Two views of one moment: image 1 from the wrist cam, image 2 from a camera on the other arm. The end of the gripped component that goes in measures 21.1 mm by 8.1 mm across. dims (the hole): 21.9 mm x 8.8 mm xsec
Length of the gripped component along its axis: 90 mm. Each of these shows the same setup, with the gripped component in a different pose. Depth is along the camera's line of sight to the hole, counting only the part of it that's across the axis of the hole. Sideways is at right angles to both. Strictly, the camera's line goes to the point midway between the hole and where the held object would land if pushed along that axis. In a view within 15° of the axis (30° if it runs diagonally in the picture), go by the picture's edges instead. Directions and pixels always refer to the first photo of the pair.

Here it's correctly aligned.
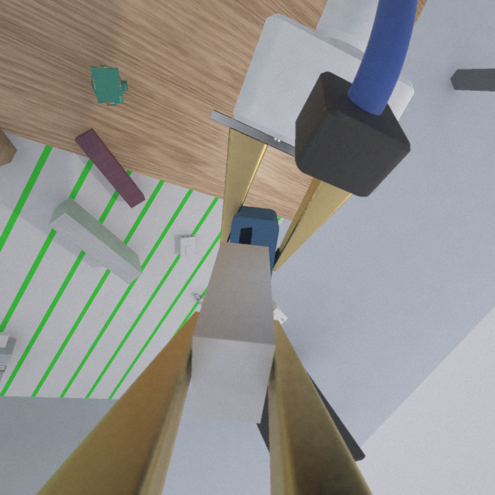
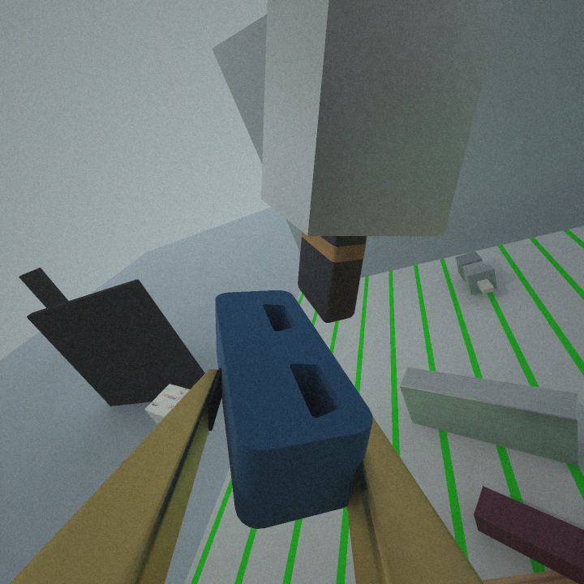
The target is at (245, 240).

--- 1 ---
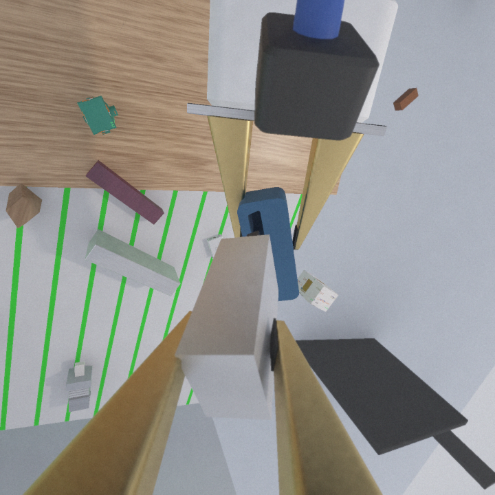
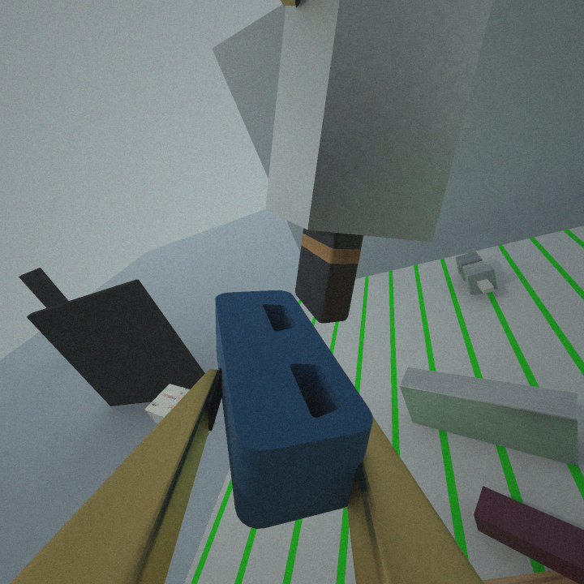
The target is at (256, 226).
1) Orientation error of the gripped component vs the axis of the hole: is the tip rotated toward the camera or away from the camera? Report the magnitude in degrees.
toward, 5.9°
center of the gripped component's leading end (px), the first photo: (255, 245)
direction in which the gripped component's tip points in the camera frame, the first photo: [0.13, -0.55, 0.83]

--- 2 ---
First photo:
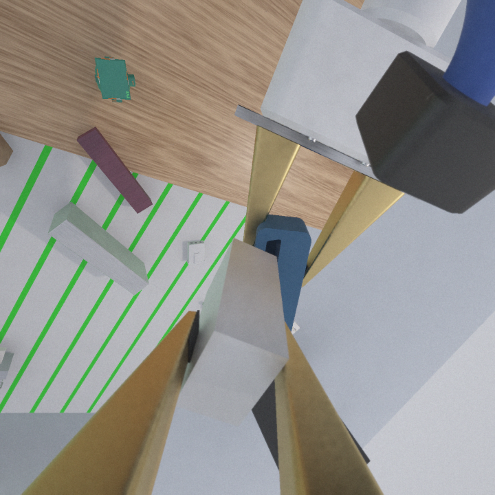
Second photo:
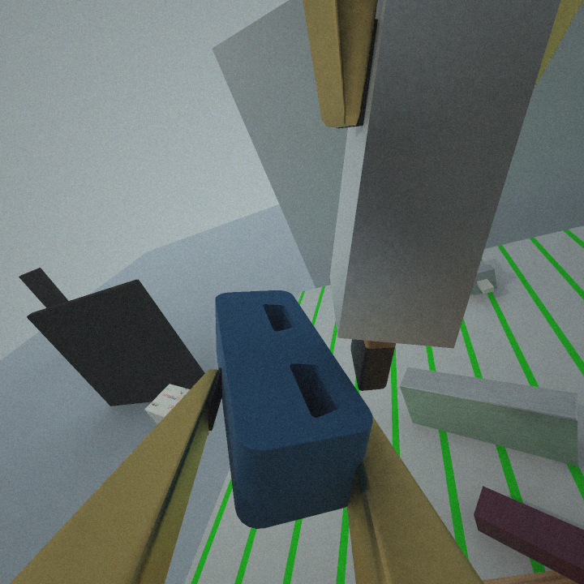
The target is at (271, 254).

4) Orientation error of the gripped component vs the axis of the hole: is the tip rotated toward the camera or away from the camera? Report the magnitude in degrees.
0.0°
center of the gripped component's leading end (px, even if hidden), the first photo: (242, 257)
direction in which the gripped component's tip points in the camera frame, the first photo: [0.03, -0.43, 0.90]

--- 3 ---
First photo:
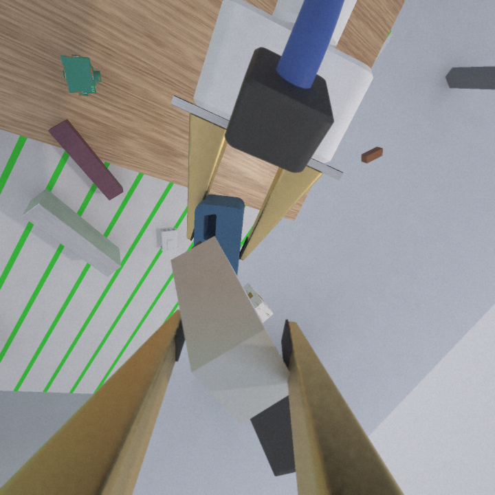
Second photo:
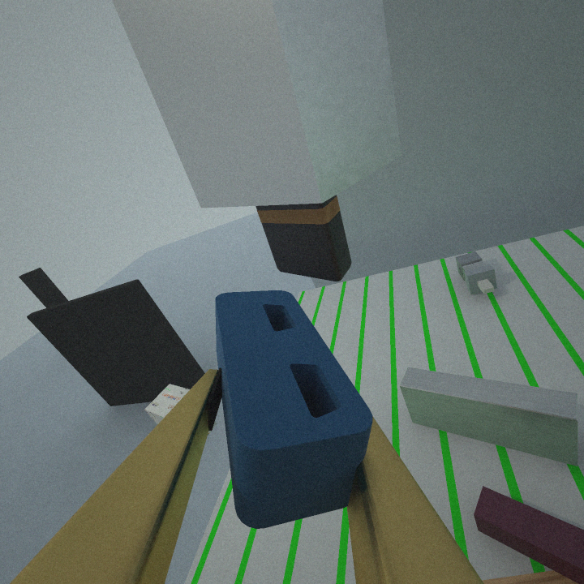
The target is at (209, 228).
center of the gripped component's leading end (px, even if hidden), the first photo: (202, 255)
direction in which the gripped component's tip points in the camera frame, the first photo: [-0.33, -0.44, 0.84]

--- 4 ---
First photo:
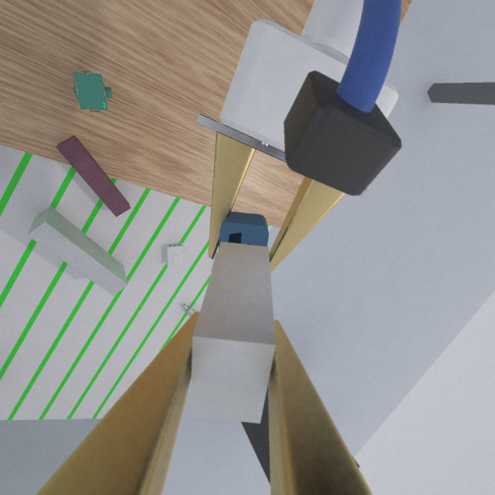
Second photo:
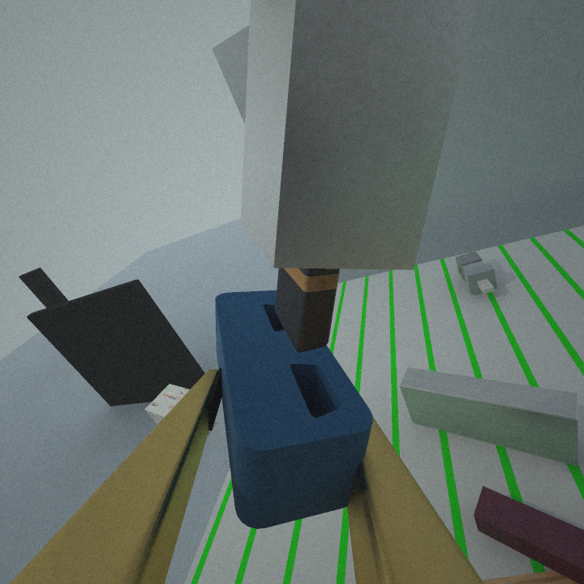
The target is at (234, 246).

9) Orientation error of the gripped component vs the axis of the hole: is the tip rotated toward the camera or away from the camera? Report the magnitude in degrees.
toward, 2.2°
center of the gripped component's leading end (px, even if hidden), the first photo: (243, 257)
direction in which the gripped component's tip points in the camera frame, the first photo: [0.03, -0.43, 0.90]
